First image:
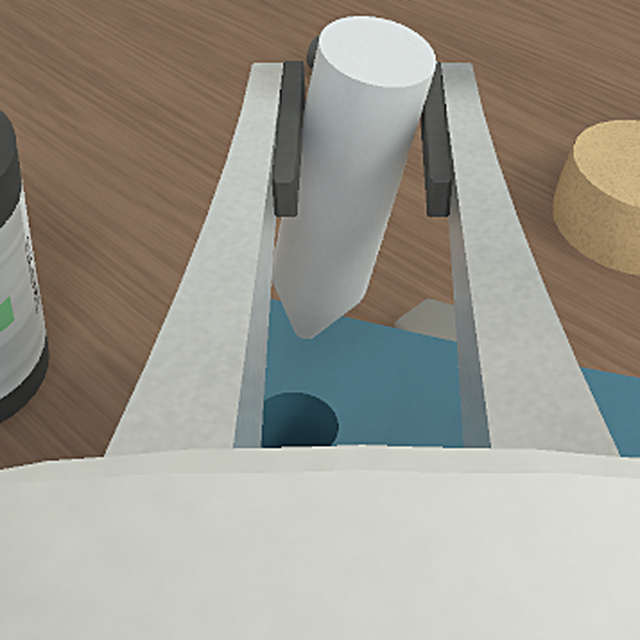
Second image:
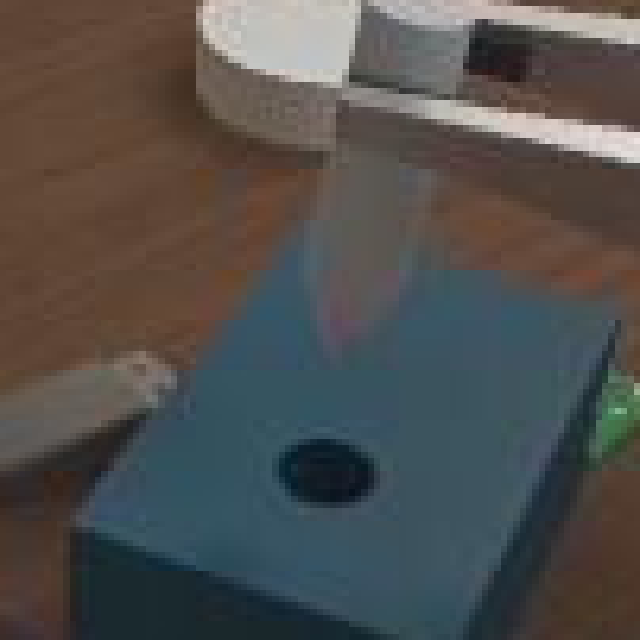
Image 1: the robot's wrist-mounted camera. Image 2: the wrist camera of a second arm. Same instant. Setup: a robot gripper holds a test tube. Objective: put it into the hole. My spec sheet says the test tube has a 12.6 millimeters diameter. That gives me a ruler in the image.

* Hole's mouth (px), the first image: (294, 424)
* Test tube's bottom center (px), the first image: (305, 330)
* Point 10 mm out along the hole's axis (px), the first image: (297, 381)
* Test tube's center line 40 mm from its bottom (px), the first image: (363, 105)
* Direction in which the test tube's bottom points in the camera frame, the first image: [-0.20, 0.79, 0.58]
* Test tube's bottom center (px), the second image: (334, 350)
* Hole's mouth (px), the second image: (326, 472)
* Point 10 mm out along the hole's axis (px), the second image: (333, 414)
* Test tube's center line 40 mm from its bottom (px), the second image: (405, 63)
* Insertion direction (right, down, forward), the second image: [-0.01, 0.68, 0.74]
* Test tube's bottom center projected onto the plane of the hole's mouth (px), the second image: (320, 468)
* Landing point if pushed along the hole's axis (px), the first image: (299, 420)

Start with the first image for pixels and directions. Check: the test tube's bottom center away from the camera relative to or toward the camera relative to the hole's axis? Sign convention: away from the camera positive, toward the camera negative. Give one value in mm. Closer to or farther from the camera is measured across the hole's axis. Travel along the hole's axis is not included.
1

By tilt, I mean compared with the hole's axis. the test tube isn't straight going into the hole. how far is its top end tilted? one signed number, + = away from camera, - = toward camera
-6°

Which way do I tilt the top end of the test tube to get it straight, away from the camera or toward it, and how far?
Away from the camera, 6 degrees

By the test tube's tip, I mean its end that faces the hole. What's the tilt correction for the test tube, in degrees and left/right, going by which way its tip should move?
7° right

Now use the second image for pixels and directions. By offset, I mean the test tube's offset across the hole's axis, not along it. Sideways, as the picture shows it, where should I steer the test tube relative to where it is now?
Further right
